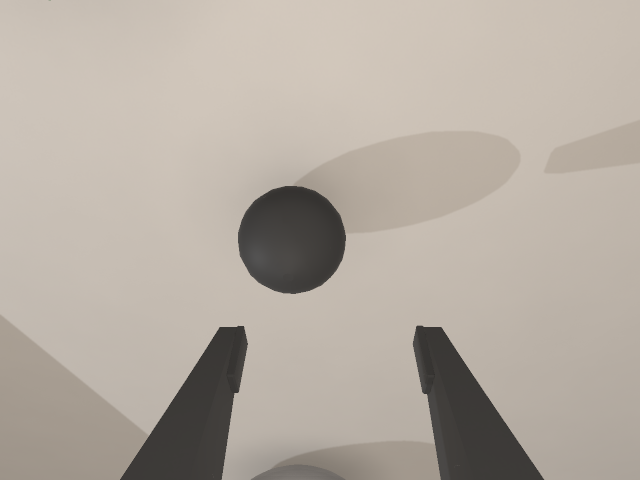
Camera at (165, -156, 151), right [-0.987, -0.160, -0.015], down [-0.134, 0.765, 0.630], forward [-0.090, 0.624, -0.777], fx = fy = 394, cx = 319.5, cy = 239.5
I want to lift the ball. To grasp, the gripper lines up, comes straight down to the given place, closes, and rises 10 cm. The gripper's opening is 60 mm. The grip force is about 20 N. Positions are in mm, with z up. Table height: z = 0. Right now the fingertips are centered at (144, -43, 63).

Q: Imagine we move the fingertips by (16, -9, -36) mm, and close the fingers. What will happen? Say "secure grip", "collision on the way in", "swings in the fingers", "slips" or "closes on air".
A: secure grip

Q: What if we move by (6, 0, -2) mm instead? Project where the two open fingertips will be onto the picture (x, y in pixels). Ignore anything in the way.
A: (230, 328) and (397, 328)

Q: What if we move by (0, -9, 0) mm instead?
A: (247, 317) and (422, 317)

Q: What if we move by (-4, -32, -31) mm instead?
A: (273, 215) and (436, 214)

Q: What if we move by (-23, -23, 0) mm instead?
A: (319, 299) and (503, 299)
